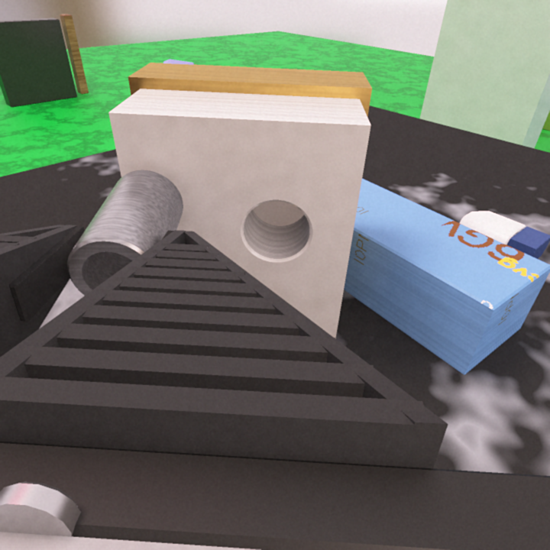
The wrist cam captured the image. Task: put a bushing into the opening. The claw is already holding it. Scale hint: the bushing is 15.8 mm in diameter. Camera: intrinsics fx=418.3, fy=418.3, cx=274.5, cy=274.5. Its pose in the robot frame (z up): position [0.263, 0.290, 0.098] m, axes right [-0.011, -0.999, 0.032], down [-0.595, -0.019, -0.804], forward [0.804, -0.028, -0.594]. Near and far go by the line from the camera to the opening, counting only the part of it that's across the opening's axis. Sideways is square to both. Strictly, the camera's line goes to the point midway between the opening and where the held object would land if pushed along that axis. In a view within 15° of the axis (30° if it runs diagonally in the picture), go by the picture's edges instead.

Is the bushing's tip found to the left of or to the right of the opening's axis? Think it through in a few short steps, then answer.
Leading end at [148, 202], opening at [276, 232]
Gap along the axis ≈ 2.2 mm
Pushed straight in, it lands at [151, 198]
Its miss has a component of 129.4 px to the left
Scale that way ≈ 4.26 px/mm
Offset = 129.4 / 4.26 = 30.4 mm
=> Left
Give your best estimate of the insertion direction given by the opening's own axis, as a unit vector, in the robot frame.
[1.00, -0.06, 0.00]
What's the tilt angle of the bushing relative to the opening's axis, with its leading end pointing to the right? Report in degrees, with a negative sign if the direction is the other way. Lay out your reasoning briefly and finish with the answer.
Leading end at [148, 202]
20 mm back along its center line: [125, 250]
If it were straight, that would be at [117, 249]
The difference has a component of 7.7 px to the right
At about 5.47 px/mm, that's 7.7 / 5.47 = 1.4 mm
Its back end leans asin(1.4 / 20) = 4° that way, so its leading end points to the left
=> -4
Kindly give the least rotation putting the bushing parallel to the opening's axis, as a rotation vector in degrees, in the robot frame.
[0, 0, -4]
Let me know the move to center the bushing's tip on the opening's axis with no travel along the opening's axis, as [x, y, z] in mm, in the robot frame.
[-1.9, -29.6, -7.5]
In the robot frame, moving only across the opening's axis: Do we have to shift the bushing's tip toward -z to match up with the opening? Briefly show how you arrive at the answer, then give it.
Move to the right ≈ 30.4 mm, along [-0.06, -0.94, -0.34]
Move further from the camera ≈ -3.0 mm, along [0.02, 0.34, -0.94]
z: 30.4 × -0.34 + -3.0 × -0.94 = -7.5 mm
=> Yes
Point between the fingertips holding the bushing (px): [128, 243]
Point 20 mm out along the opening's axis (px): [271, 282]
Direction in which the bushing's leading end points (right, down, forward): [-0.02, -0.60, 0.80]
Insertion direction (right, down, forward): [0.05, -0.59, 0.80]
